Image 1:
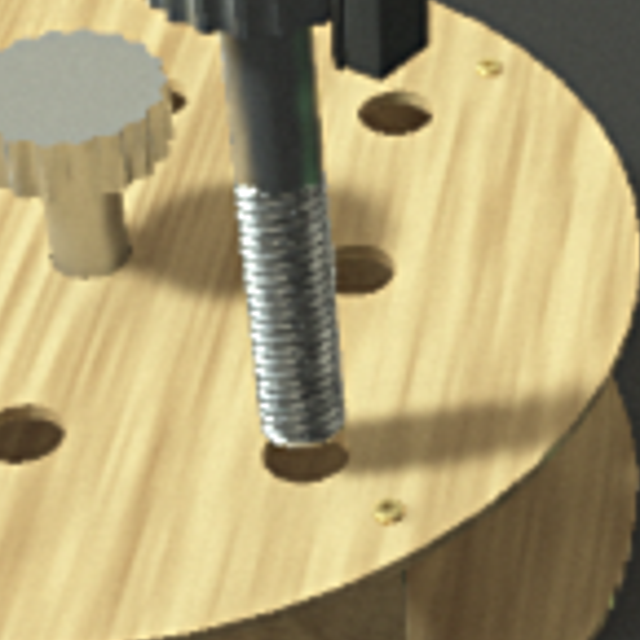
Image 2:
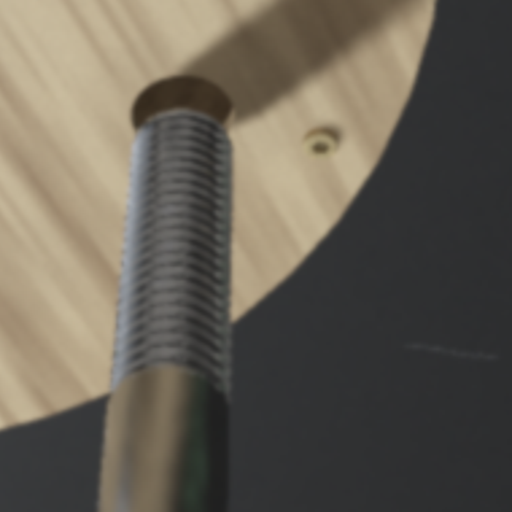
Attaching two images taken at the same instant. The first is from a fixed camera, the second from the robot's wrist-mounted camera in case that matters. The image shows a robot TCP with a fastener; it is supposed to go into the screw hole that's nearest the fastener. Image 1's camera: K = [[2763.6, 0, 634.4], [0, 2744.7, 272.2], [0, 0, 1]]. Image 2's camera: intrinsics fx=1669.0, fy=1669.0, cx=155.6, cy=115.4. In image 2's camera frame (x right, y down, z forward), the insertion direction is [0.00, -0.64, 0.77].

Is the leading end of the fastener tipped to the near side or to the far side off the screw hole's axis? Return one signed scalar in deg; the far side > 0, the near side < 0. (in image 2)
3.3
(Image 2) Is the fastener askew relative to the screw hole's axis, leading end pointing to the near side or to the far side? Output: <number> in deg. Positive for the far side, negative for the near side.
3.3
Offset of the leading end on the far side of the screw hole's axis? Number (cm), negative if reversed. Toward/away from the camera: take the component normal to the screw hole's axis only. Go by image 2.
0.00
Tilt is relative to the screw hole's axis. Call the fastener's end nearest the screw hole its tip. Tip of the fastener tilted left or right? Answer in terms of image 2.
Right
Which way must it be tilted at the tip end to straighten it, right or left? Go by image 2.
left
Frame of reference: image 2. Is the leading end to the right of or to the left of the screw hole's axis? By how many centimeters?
0.00 cm
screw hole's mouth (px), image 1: [306, 453]
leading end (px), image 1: [303, 422]
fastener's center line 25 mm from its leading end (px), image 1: [289, 273]
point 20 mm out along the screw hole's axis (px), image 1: [295, 344]
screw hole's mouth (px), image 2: [182, 115]
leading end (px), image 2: [183, 147]
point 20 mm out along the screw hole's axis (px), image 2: [184, 233]
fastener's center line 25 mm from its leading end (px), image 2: [175, 295]
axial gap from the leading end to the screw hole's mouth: 0.58 cm
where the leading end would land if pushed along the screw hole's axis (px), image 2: [182, 115]
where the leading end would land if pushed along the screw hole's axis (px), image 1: [306, 453]
